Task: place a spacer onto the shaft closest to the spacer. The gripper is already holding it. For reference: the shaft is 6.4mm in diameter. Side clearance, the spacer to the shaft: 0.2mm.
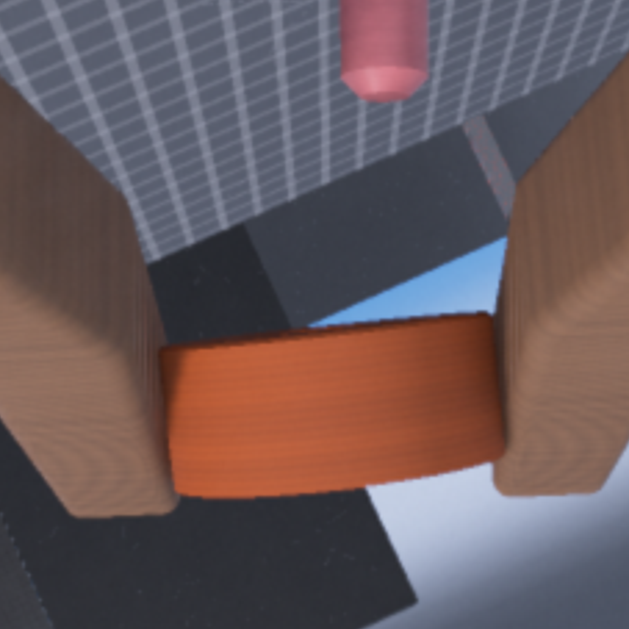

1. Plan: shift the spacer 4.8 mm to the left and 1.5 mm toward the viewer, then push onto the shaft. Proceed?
No. That move goes the wrong way. Swing the spacer's back end 5° to the left and 5° toward the viewer, pivoting on its leading end. Move the spacer 4.8 mm to the right and 1.5 mm toward the viewer. Then slide it straight on.

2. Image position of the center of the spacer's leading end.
(324, 328)

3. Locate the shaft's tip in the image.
(385, 96)

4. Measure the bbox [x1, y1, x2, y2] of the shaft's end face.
[360, 91, 409, 101]

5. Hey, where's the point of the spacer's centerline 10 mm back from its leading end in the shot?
(339, 461)

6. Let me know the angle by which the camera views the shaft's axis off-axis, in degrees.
78°

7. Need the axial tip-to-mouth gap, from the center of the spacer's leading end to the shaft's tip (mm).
16.5 mm

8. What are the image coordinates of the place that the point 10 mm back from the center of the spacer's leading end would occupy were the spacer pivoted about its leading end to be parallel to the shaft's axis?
(326, 463)

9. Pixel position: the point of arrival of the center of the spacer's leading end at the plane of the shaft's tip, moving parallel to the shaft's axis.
(320, 102)
